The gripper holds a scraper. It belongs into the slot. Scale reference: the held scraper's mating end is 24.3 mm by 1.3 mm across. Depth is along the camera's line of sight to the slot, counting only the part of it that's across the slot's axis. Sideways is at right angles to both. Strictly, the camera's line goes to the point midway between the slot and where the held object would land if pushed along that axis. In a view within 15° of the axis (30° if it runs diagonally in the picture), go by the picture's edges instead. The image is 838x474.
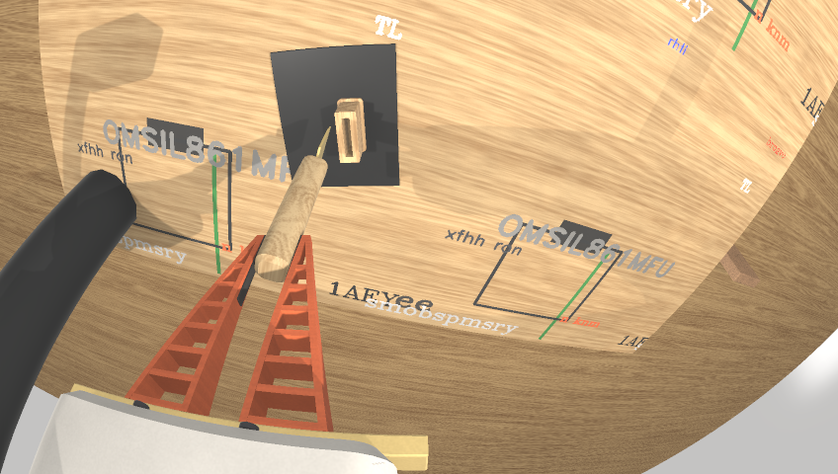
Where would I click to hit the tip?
(326, 141)
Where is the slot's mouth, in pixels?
(347, 138)
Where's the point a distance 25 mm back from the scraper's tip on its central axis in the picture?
(317, 160)
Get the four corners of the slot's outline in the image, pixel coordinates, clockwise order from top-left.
(341, 118), (349, 118), (353, 157), (345, 157)
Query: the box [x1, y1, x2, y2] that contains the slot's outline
[341, 118, 353, 157]
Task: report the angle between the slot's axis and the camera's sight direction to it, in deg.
27
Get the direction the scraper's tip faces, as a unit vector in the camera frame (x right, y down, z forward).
[0.00, -0.64, 0.77]
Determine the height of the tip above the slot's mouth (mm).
12.4
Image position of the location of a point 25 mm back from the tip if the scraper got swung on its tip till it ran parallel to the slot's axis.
(317, 160)
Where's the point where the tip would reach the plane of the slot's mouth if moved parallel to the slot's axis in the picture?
(329, 133)
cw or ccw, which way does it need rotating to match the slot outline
ccw
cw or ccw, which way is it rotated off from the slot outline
cw
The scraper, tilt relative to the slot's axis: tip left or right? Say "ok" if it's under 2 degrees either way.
ok
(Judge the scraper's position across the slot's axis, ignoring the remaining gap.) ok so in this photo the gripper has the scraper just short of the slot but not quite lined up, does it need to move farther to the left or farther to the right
farther to the right
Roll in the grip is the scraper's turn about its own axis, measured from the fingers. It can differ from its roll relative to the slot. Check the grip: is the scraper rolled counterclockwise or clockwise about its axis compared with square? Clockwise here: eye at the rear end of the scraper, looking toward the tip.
Clockwise
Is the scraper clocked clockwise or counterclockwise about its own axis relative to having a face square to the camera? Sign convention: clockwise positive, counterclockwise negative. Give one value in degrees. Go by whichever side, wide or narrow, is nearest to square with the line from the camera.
-8
